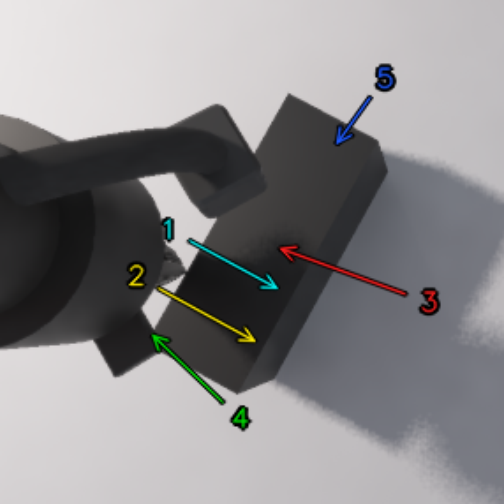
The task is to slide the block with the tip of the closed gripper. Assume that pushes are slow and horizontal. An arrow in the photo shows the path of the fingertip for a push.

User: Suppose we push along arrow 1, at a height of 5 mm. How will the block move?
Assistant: It slides, and turns counterclockwise by about 35° (seen from above).
